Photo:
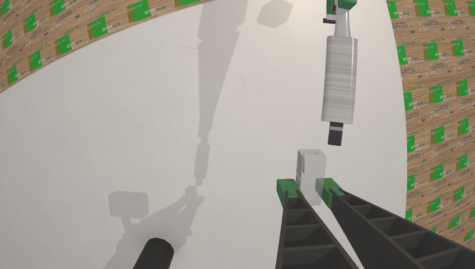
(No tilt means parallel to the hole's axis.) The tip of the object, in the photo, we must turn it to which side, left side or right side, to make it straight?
right
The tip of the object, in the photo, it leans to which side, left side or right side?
left
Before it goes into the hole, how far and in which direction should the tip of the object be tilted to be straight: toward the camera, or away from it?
11° away from the camera
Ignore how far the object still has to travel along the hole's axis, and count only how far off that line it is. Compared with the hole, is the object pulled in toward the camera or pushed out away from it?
Pushed out
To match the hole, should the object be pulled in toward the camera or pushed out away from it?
Pulled in
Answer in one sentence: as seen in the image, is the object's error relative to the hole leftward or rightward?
Its error is rightward.
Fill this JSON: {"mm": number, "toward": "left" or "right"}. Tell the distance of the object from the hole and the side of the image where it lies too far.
{"mm": 10.3, "toward": "right"}
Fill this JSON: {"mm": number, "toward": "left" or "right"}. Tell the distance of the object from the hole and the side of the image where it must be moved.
{"mm": 10.3, "toward": "left"}
